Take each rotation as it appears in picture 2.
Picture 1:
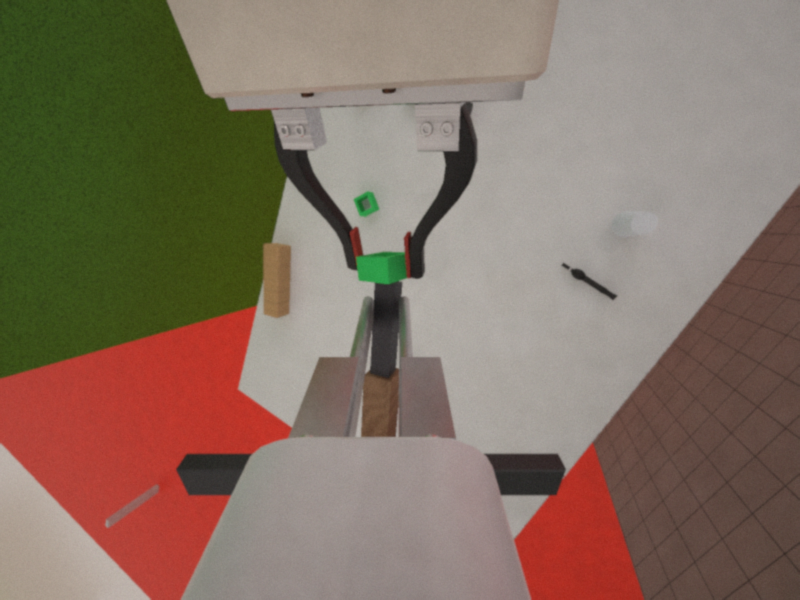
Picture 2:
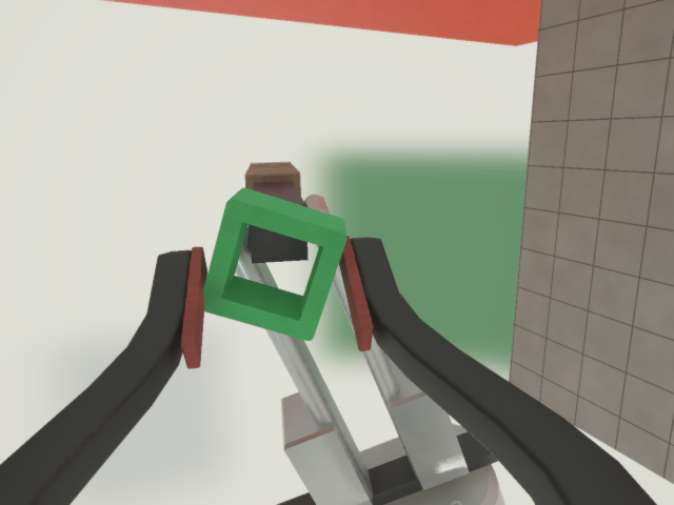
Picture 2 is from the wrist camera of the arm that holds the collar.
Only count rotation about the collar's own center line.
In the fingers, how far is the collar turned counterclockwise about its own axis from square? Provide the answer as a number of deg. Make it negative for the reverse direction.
-19.9
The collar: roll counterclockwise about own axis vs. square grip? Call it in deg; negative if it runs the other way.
-19.9
